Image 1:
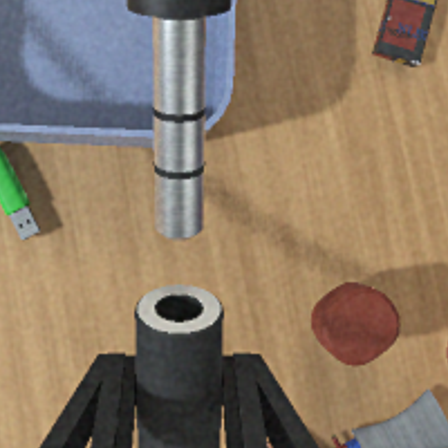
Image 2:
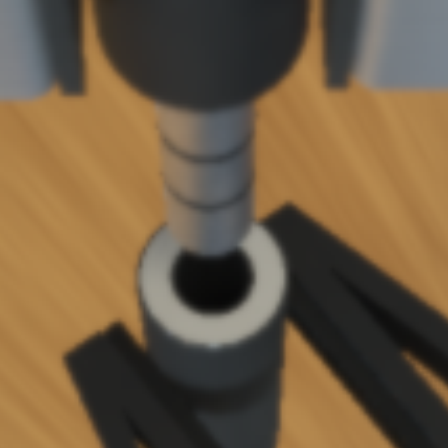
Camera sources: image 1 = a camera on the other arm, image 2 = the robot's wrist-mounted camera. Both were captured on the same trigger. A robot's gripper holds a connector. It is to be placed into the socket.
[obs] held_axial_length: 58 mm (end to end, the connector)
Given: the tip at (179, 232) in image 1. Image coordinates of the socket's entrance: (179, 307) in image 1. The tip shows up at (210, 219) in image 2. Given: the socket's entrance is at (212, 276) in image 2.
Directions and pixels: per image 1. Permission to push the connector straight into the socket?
Yes. It's lined up and straight, so slide it straight in.
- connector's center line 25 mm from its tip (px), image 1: (179, 47)
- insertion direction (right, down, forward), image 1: [0.00, 0.95, 0.31]
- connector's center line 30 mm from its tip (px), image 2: (202, 14)
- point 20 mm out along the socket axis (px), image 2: (208, 169)
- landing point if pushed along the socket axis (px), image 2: (212, 276)
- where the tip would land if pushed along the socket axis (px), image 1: (179, 307)
